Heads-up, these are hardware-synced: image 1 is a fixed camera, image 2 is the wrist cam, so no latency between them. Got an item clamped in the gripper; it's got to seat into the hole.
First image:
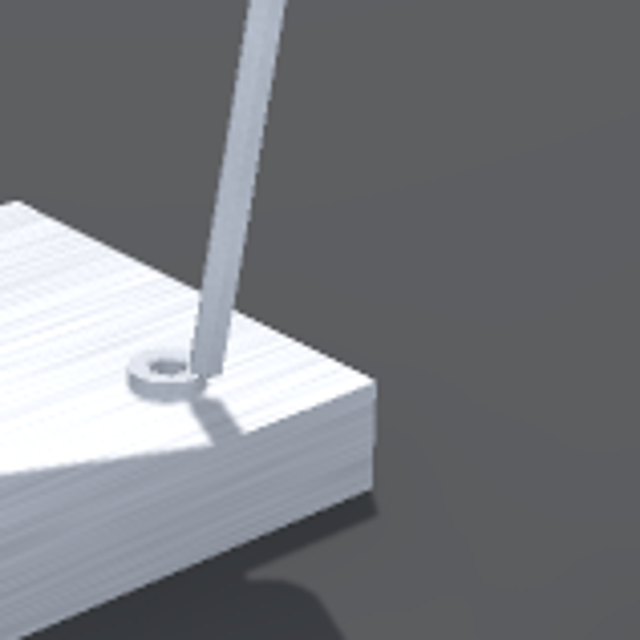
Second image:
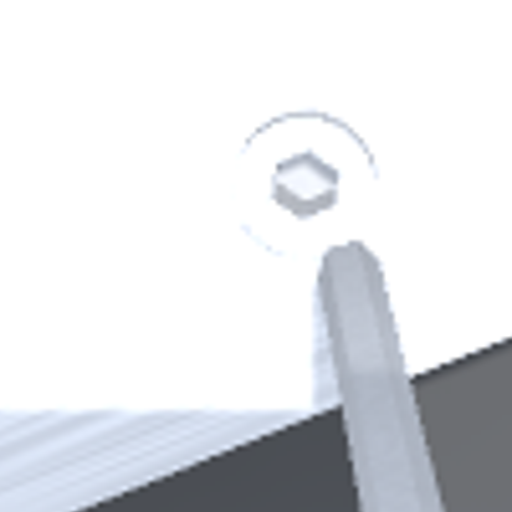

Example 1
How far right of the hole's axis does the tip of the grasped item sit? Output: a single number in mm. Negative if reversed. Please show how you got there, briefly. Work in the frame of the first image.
Tip at [205, 370], hole at [167, 365]
Gap along the axis ≈ 1.3 mm
Pushed straight in, it lands at [204, 381]
Its miss has a component of 37.3 px right
Scale that way ≈ 9.07 px/mm
Offset = 37.3 / 9.07 = 4.1 mm
Answer: 4.1

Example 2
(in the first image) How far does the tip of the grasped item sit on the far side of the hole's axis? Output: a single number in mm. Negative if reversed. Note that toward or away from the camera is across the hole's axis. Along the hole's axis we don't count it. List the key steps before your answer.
The first image: tip at [205, 370], hole at [167, 365]
The second image: tip at [348, 268], hole at [304, 187]
Let g be the gap along the axis, d the offset away from the first image's camera, and s the offset to the right in the first image
s ≈ 4.1 mm
In the first image it looks -0.5 mm out along the axis: 0.9 g + 0.44 d = -0.5
In the second image it looks 4.4 mm out along the axis: 0.27 g - 0.96 d + 0.11 s = 4.4
Solving: g = 1.3 mm, d = -3.8 mm
Answer: -3.8

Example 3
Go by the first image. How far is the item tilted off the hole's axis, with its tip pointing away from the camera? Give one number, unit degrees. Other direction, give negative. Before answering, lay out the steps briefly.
If it were straight, the item would be seen about 64° from end-on
It's seen about 62° from end-on
Its rear end leans 64 - 62 = 2° closer to the camera, so its tip points farther from the camera
Answer: 2

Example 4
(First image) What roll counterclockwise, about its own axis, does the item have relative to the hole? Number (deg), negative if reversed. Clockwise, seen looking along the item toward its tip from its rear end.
-8

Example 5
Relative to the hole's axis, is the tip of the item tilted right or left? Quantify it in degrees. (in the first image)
left, 7°

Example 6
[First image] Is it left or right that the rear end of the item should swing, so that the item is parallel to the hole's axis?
left
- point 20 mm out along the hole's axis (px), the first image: [171, 200]
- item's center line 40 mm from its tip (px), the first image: [261, 37]
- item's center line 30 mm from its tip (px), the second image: [391, 464]
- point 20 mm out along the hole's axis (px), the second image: [286, 281]
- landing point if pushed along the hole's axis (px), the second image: [349, 262]

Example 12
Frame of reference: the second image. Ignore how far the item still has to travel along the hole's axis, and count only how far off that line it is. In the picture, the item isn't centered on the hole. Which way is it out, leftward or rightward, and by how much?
Rightward, 3.5 mm
